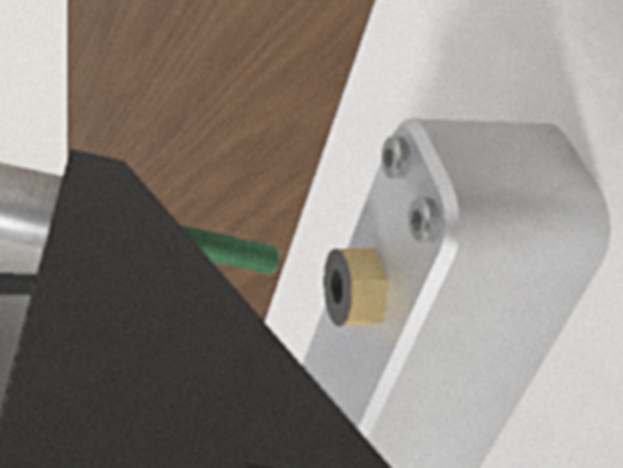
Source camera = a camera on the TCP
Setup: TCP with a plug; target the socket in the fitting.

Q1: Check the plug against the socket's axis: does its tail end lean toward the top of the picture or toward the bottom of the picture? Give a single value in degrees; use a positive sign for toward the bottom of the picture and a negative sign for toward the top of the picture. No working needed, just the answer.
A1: -11
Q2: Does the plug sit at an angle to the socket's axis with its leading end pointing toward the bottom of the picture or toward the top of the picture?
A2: down
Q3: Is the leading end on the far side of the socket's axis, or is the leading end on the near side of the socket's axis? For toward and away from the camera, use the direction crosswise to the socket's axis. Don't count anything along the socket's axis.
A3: far side
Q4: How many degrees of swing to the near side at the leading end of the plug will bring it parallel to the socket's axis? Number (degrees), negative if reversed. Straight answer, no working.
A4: -1
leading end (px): (276, 261)
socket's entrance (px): (337, 286)
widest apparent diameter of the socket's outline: 35 px
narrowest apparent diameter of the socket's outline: 12 px
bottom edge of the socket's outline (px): (337, 304)
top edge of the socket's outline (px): (336, 269)
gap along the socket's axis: 6.6 mm
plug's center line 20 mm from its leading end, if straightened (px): (133, 258)
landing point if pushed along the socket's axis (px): (322, 261)
